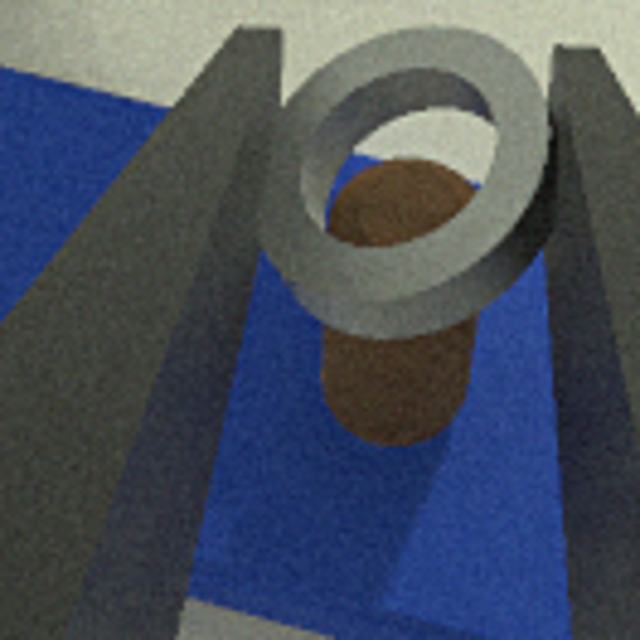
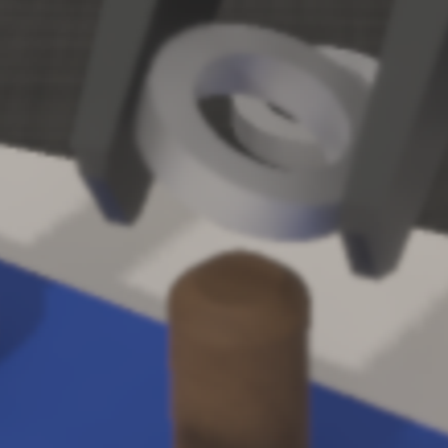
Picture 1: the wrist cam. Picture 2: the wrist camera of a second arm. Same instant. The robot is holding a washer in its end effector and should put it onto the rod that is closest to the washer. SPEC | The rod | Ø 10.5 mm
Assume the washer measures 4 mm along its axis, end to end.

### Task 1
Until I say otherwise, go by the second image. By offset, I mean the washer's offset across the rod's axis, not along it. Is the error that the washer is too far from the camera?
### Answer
Yes

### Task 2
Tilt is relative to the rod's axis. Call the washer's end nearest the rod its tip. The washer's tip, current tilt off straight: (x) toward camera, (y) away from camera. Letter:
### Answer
y

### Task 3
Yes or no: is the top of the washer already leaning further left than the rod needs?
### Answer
no

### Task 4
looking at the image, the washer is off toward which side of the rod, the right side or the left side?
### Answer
the right side
